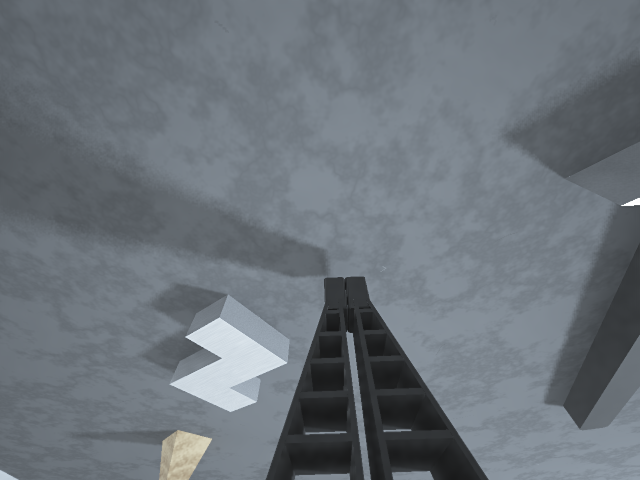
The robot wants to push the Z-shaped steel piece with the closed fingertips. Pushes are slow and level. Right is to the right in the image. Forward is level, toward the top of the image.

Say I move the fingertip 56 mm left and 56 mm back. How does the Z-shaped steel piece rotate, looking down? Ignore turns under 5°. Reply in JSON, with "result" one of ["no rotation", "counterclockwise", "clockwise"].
{"result": "no rotation"}

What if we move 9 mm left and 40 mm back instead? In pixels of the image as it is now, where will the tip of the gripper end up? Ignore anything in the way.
(325, 337)

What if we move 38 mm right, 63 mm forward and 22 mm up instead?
(484, 196)
